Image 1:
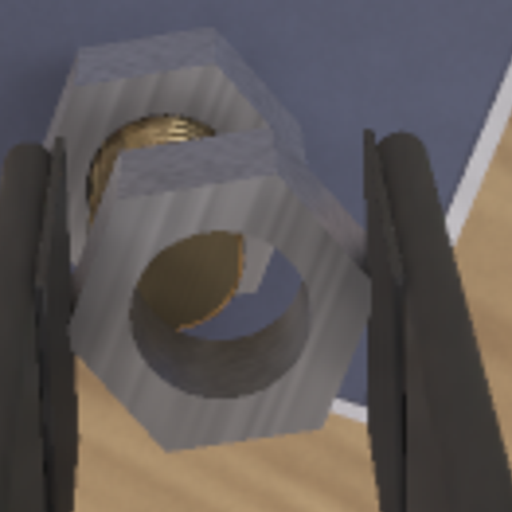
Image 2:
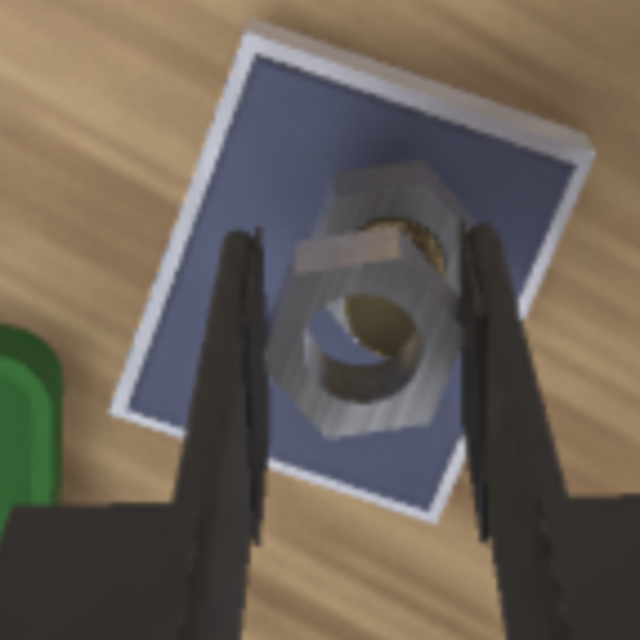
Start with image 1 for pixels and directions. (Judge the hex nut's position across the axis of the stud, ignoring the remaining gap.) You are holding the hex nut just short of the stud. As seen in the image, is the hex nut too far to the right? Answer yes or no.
Yes

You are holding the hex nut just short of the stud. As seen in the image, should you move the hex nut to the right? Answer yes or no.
No
